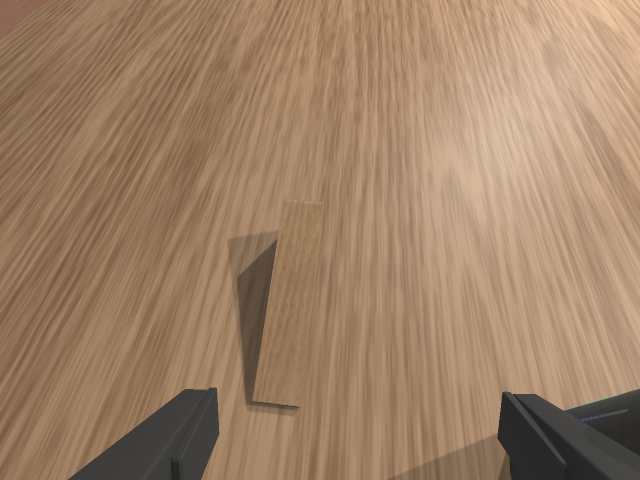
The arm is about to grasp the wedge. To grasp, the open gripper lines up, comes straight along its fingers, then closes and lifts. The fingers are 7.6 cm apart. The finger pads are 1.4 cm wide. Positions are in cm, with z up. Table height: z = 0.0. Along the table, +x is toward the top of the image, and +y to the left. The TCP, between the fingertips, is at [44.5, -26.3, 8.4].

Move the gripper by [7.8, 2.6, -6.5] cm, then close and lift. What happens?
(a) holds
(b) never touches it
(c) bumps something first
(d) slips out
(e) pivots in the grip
a
